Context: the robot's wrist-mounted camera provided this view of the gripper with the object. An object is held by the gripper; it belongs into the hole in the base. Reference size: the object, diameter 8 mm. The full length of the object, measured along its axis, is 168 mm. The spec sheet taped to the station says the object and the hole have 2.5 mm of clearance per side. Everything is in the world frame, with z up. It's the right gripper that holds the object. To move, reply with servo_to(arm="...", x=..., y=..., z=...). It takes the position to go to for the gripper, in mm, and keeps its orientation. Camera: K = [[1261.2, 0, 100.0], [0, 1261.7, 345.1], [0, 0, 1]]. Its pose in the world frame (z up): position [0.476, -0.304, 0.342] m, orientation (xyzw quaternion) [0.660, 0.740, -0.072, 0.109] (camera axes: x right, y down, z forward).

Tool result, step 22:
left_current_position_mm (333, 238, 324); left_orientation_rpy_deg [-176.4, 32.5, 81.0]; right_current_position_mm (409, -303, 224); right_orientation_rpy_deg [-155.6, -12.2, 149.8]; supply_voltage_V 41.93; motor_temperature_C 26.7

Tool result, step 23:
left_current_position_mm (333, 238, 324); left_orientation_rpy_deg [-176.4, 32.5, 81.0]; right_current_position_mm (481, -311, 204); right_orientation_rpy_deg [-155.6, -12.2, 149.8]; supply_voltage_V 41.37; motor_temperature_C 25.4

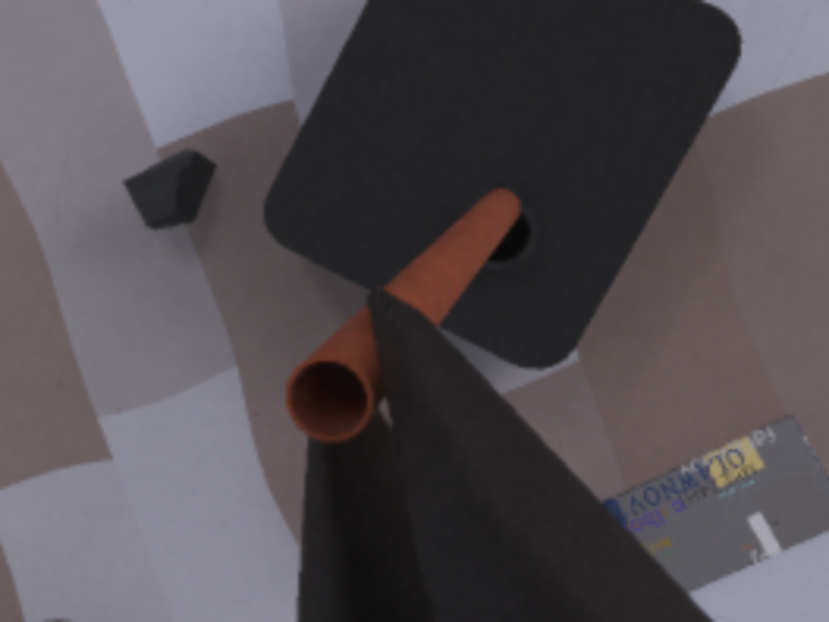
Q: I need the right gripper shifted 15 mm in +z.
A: servo_to(arm="right", x=481, y=-311, z=219)

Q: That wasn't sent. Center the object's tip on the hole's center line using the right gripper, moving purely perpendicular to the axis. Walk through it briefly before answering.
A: Now at (481, -311, 204)
Move by (5, 1, 0)
x: 481 + 5 = 486
y: -311 + 1 = -310
z: 204 + 0 = 204
So: servo_to(arm="right", x=486, y=-310, z=204)
